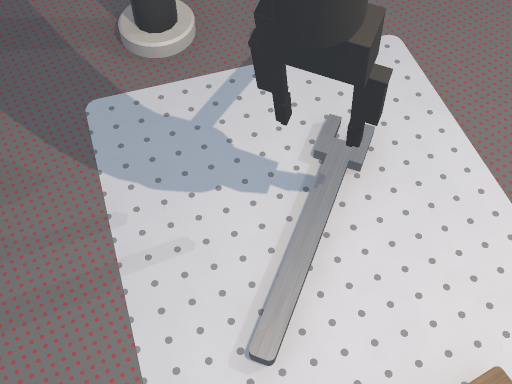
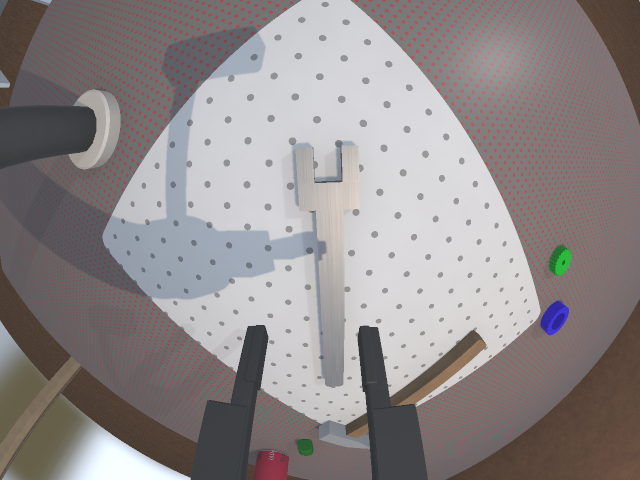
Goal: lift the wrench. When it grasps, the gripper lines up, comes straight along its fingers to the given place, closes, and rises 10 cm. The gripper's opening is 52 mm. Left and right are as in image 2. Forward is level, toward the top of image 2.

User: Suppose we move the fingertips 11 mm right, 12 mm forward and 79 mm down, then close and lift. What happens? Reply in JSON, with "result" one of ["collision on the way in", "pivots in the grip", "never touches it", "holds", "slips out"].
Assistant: {"result": "never touches it"}
